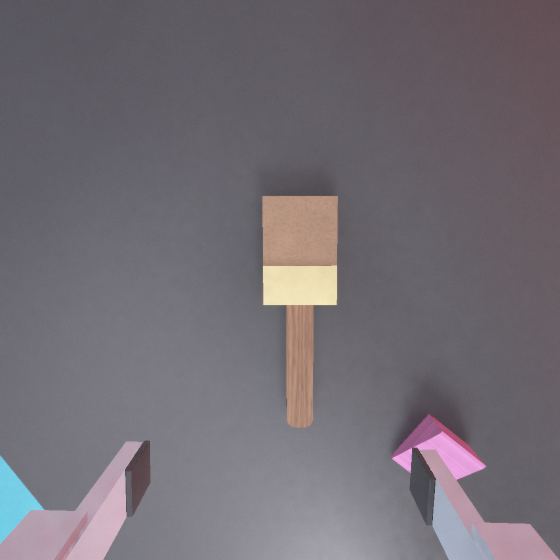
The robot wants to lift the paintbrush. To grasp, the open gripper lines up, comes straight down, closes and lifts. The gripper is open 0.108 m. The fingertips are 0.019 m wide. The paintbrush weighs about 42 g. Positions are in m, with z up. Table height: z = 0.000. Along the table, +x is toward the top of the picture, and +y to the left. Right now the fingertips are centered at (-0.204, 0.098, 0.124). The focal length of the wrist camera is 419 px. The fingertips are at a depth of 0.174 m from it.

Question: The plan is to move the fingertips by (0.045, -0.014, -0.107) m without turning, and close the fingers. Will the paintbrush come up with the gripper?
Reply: No.

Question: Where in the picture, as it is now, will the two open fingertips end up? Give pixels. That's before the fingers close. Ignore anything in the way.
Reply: (221, 306) and (386, 310)

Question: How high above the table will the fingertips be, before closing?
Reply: 0.016 m
